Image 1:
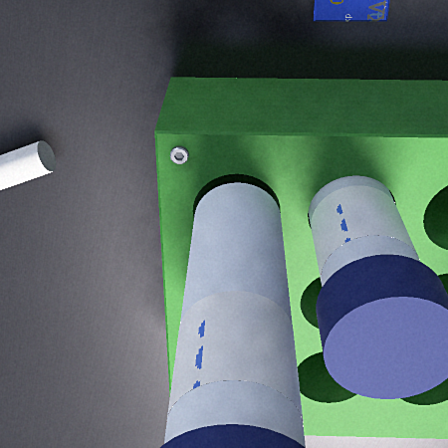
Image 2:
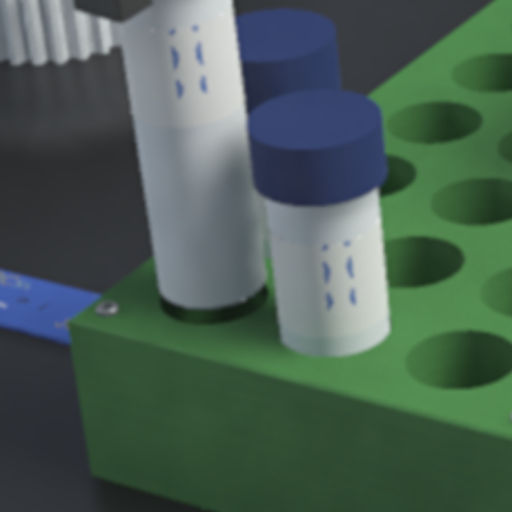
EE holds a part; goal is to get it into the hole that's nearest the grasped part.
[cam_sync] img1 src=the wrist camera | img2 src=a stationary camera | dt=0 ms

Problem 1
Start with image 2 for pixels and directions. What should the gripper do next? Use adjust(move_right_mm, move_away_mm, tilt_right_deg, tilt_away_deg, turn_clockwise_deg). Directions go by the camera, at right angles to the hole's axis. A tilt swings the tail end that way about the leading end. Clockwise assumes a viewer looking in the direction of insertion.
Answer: adjust(-0.2, -0.2, 1, 0, 0)
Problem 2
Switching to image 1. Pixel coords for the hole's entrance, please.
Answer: [236, 212]
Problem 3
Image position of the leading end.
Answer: [237, 218]
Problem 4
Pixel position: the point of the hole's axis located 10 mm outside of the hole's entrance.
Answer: [236, 236]
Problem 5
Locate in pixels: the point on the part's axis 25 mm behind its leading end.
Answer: [236, 287]
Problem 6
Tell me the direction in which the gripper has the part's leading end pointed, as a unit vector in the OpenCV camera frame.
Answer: [0.03, -0.46, 0.89]
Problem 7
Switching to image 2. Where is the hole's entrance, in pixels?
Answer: [214, 297]
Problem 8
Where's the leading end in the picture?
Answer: [213, 285]
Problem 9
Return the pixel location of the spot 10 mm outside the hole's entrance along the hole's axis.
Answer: [208, 251]
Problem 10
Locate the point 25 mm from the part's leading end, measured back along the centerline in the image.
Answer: [197, 167]
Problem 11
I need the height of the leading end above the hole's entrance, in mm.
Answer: 2
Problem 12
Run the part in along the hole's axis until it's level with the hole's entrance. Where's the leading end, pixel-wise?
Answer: [215, 296]
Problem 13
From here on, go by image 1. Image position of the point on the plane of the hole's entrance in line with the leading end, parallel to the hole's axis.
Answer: [237, 212]
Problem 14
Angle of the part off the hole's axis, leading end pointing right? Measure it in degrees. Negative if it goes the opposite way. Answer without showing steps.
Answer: 0
